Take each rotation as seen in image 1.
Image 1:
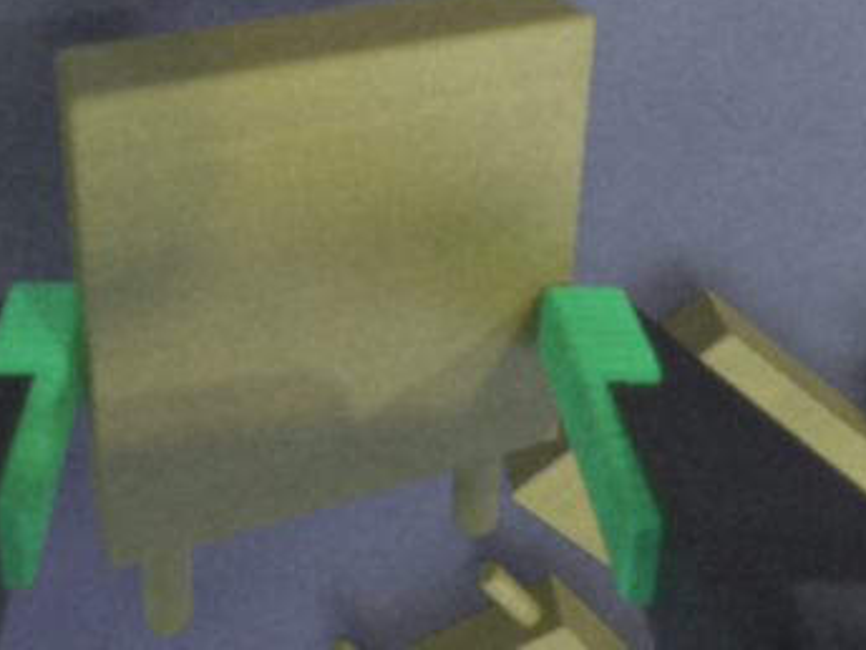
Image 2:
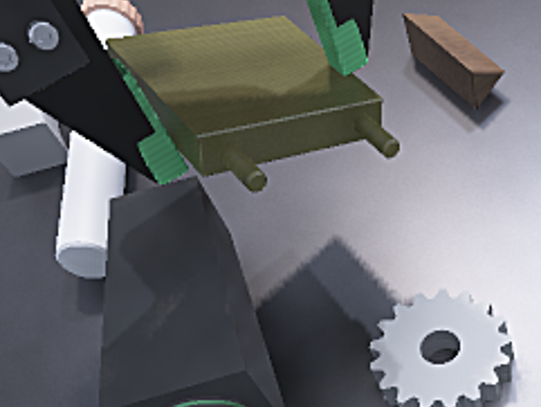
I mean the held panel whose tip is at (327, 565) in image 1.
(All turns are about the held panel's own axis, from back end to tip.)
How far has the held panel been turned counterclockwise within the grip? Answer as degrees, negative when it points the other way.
+19.8

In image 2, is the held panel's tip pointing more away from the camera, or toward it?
toward

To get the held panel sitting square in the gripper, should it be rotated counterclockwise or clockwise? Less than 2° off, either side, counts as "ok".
clockwise
